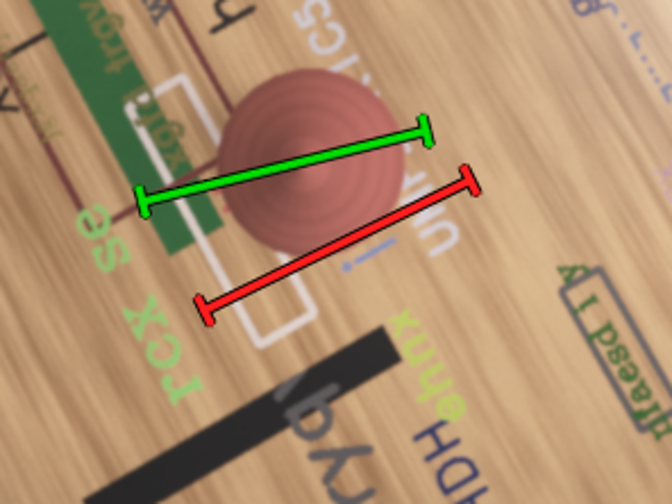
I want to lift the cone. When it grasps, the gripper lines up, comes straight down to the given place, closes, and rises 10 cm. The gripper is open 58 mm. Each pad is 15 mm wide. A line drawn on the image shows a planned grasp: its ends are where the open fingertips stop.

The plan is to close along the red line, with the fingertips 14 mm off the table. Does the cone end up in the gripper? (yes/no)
no
